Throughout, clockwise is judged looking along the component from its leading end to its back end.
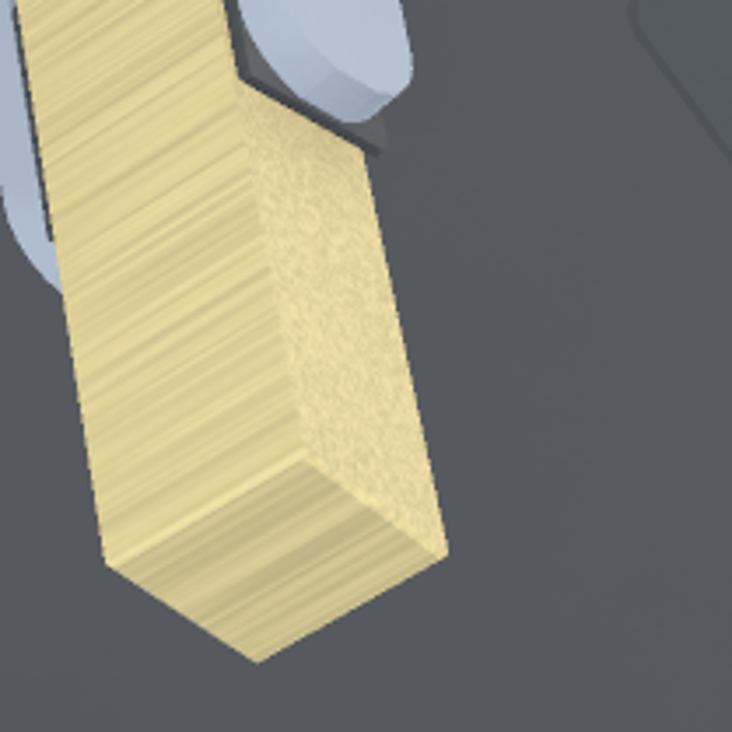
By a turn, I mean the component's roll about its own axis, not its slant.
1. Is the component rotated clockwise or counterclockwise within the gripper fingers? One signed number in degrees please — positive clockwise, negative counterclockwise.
9

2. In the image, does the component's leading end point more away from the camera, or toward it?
Toward

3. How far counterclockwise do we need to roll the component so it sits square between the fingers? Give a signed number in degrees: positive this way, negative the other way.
9
